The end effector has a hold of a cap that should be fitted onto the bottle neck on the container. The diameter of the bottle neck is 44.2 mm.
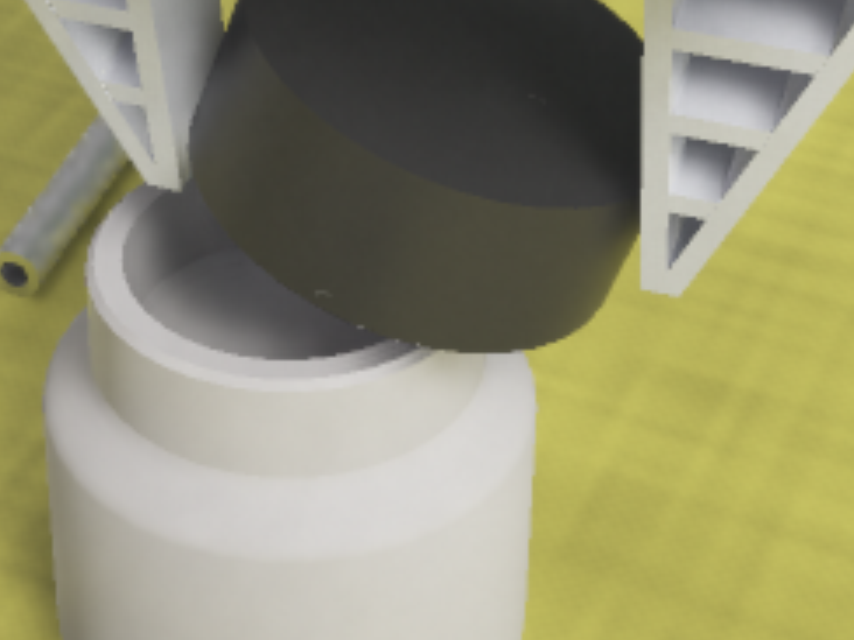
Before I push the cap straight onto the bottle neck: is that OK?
Not yet. Tilt the cap's back end 18° left, pivoting on its leading end. Shift the cap 12.3 mm left and 1.9 mm away from the camera. Then push it straight on.
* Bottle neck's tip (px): (286, 254)
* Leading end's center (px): (401, 196)
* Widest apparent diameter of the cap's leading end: 451 px
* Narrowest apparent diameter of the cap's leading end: 257 px
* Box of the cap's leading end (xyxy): [188, 55, 612, 355]
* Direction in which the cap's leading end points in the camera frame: [-0.28, 0.79, 0.55]
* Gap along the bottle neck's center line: 9.4 mm
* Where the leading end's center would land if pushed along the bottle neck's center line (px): (400, 266)
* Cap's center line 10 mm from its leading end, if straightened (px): (402, 118)
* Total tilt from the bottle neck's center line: 18°
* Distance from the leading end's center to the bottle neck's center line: 12.5 mm
